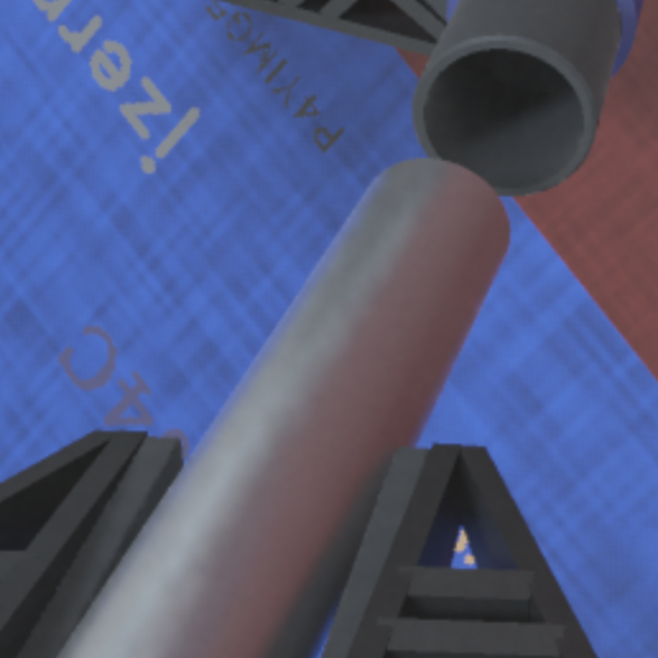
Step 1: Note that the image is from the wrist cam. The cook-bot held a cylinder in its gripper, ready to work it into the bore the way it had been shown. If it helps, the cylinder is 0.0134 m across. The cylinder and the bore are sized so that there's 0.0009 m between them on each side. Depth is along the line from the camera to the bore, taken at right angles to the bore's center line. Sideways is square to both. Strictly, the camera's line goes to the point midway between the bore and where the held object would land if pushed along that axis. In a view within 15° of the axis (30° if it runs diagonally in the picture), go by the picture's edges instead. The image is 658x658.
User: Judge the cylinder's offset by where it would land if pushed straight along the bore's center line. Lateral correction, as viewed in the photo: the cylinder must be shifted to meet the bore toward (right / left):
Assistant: Right
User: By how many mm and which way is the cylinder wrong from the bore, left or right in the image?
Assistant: 2.3 mm left
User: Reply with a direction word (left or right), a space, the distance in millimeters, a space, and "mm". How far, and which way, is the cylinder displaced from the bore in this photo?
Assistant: left 2.3 mm
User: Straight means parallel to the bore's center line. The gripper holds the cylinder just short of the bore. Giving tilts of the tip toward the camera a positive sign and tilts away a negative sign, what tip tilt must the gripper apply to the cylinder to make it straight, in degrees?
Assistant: -3°
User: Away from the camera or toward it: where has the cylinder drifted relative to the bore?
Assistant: Away from it
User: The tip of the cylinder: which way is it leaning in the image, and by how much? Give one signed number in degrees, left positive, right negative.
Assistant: -5°
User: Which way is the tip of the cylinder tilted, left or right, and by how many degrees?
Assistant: Right, 5 degrees
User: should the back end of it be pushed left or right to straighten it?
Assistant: right
